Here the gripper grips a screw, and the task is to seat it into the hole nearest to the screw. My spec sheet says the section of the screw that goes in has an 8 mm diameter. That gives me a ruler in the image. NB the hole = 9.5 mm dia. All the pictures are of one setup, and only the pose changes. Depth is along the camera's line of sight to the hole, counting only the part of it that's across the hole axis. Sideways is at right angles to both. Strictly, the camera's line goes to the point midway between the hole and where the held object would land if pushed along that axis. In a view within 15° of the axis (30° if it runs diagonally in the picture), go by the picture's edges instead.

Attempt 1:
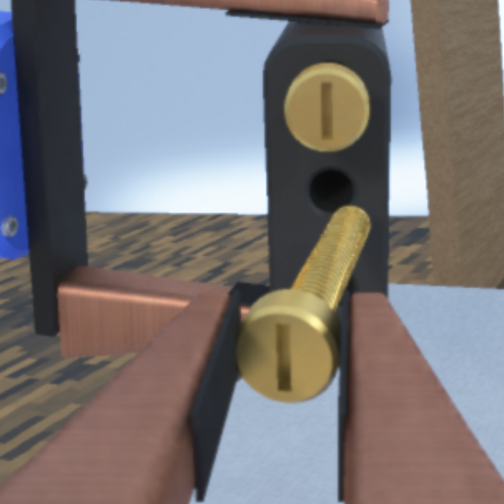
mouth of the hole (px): (331, 192)
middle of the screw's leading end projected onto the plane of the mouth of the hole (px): (351, 205)

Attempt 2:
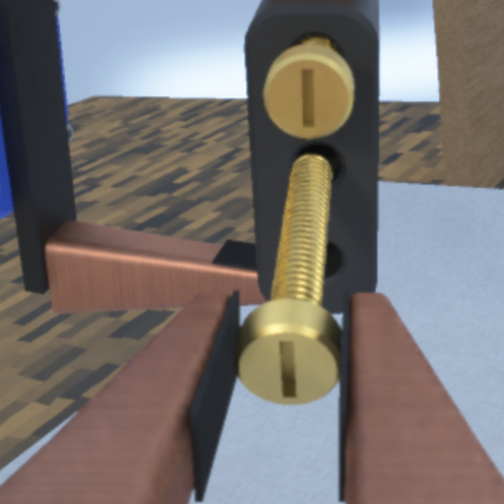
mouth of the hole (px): (317, 167)
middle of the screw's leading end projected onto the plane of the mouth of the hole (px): (313, 157)

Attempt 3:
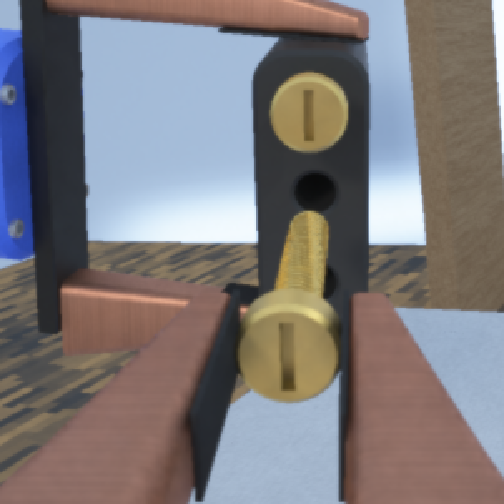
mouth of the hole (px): (315, 194)
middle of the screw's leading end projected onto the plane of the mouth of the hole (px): (315, 194)

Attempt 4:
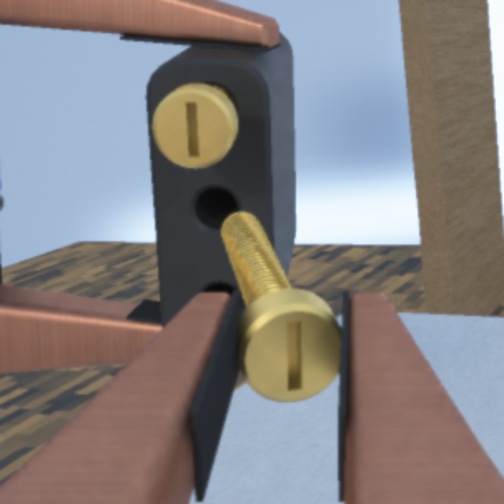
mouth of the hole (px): (215, 209)
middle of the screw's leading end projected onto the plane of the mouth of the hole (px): (251, 205)

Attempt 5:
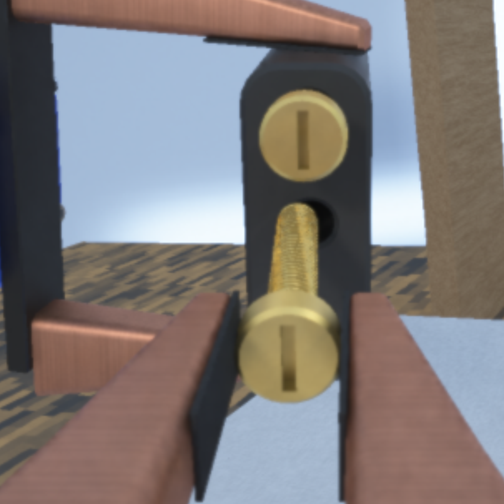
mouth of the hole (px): (311, 224)
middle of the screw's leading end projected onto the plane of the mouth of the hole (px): (298, 216)

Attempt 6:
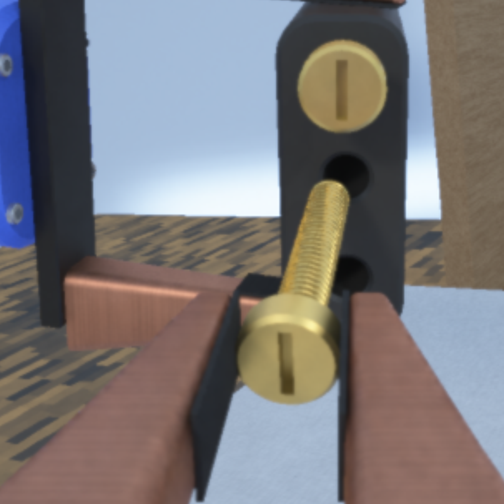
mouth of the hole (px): (346, 178)
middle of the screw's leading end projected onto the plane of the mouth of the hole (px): (331, 189)
